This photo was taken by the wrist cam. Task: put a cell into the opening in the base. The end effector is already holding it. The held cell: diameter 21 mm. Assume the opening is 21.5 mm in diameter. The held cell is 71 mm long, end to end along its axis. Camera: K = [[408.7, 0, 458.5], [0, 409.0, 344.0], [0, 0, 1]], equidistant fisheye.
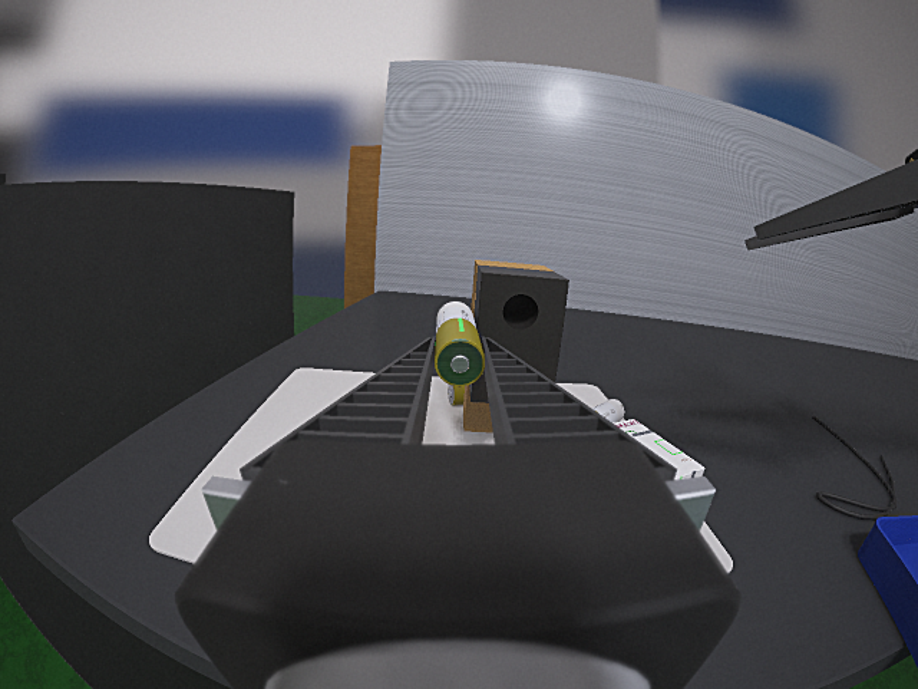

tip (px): (455, 319)
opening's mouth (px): (520, 312)
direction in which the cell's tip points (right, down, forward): [-0.04, -0.32, 0.95]
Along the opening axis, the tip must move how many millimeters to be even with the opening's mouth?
Hard to tell from this far: roughly 0 to 13 mm. A closer look would settle it.
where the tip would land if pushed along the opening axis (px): (455, 316)
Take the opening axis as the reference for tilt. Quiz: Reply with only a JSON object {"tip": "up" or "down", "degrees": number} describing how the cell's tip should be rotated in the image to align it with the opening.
{"tip": "down", "degrees": 2}
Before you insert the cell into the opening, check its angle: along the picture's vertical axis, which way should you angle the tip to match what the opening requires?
Down
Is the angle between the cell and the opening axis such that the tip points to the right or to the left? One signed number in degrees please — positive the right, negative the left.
-2
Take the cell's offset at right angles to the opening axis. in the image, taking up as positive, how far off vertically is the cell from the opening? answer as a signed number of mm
-3 mm
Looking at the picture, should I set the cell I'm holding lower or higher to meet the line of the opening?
higher
